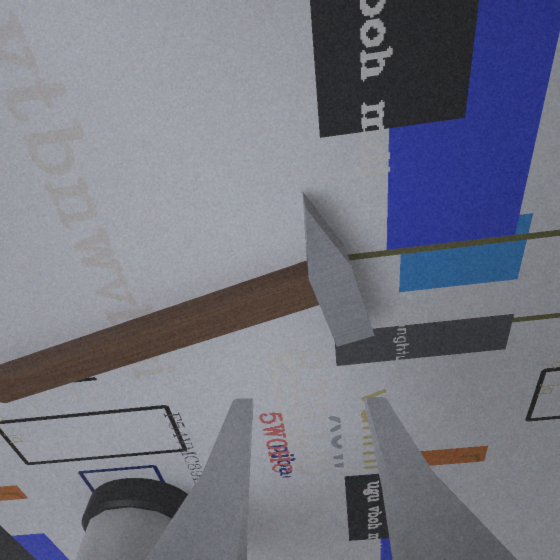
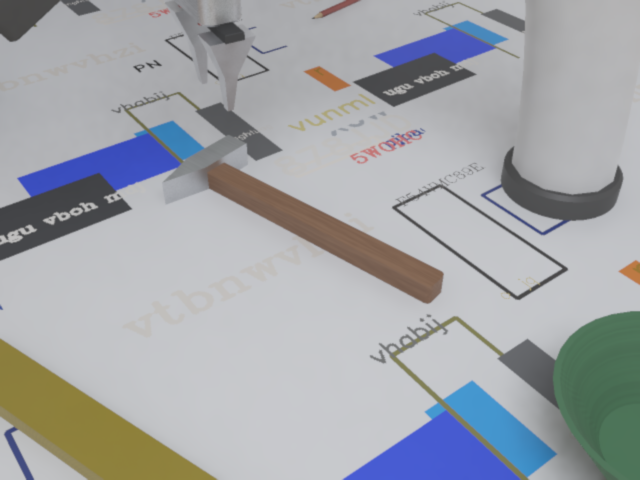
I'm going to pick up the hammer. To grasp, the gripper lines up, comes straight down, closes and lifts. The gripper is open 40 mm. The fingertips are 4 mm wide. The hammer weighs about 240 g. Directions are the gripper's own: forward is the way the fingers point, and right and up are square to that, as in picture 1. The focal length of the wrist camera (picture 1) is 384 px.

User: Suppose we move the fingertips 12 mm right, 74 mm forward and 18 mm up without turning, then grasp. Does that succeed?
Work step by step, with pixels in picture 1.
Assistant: Open fingertips: [283, 256] and [364, 255]
Their height above the table: 7 mm
Way in: clear.
The fingers overlap it by 13 mm from their tips.
Width at the pads: 21 mm
Once gripped, the pads press on it about 10° from head-on.
Weight: about 240 g
Center of mass: [304, 291], 23 mm horizontally from the middle of where it's gripped
The pads can hold that.
Answer: Yes.

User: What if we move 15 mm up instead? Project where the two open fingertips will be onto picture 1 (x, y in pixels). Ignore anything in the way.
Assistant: [251, 372] and [369, 370]

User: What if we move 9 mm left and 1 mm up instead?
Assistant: [226, 399] and [339, 397]

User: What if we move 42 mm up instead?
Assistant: [246, 308] and [380, 306]

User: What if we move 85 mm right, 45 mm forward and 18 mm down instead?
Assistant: [435, 348] and [518, 347]
